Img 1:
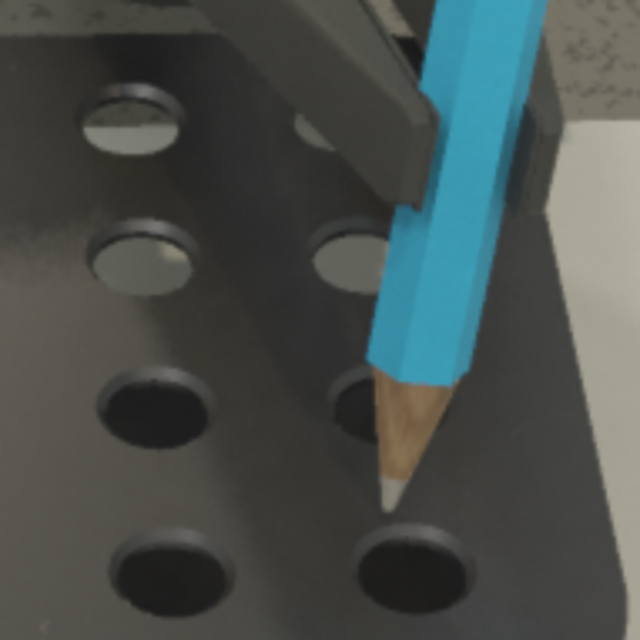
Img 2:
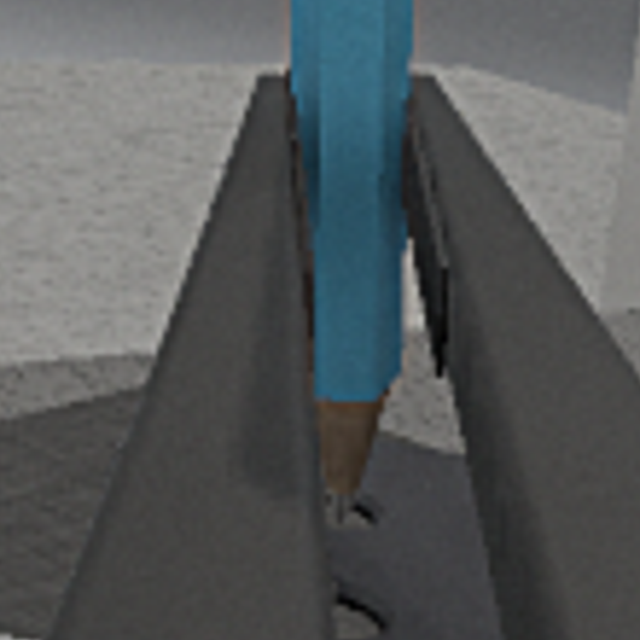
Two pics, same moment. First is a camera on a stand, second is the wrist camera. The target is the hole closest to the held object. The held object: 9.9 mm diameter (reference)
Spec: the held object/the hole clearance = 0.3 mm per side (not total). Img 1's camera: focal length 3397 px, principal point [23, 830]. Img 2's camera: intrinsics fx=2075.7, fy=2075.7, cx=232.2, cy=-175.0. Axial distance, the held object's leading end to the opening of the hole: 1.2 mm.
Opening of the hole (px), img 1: [413, 568]
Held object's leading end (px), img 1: [388, 509]
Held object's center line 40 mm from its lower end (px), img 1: [467, 120]
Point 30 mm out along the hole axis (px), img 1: [447, 331]
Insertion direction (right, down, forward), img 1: [-0.01, 0.65, 0.76]
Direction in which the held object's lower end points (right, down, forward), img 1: [-0.12, 0.84, 0.54]
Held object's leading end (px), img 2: [342, 520]
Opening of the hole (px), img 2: [320, 502]
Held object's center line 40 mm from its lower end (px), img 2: [350, 120]
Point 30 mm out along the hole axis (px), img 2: [365, 188]
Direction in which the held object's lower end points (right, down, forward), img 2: [0.00, 0.95, 0.32]
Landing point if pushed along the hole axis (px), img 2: [340, 533]
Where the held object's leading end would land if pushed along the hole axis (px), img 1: [386, 518]
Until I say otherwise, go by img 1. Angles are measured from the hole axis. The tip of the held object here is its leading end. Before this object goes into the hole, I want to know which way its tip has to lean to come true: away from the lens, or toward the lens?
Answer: Away from the lens
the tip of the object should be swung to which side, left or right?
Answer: right
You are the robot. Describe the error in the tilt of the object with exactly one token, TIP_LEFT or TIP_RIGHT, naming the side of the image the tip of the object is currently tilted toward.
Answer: TIP_LEFT
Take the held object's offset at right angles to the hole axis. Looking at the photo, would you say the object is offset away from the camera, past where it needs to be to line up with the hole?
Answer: Yes
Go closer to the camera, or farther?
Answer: Closer.
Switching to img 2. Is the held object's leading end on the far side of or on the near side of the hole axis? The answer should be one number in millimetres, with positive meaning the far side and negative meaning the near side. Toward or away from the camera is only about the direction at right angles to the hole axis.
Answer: -6.9
